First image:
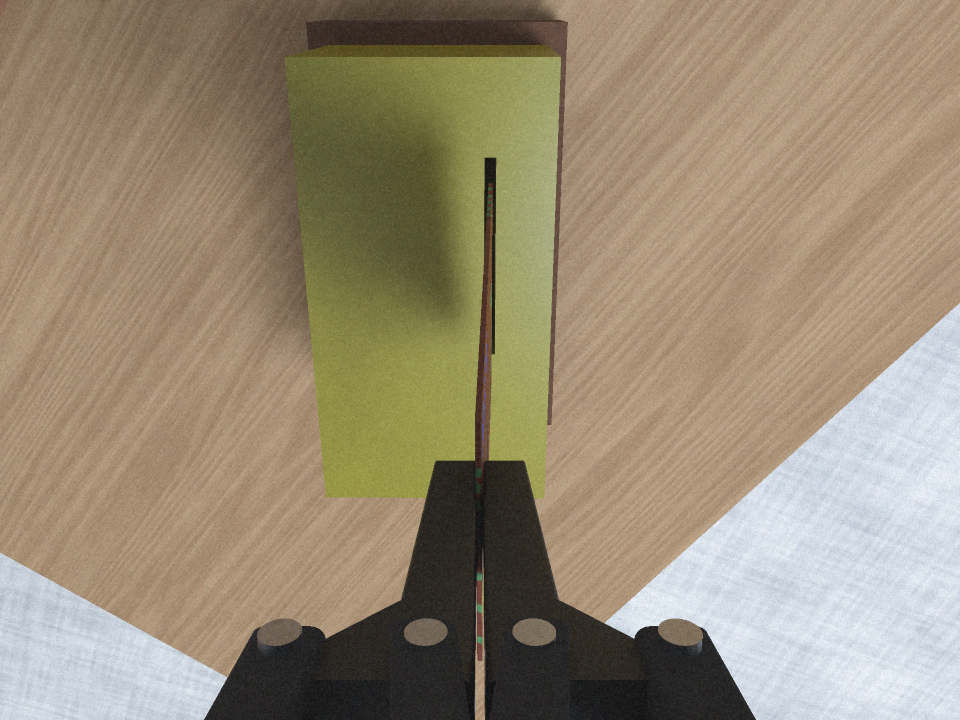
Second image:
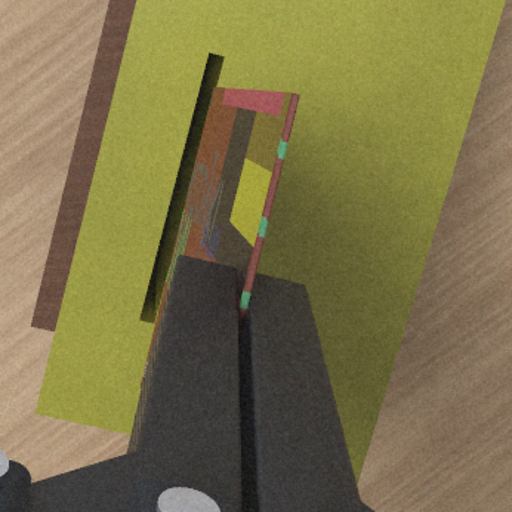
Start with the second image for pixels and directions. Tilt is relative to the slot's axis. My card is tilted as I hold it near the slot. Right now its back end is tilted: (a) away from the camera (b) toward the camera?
b

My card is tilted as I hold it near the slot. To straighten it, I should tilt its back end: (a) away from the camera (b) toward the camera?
a

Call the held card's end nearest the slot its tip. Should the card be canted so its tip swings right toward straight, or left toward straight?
Right

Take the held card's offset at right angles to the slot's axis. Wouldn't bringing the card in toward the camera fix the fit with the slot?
Yes
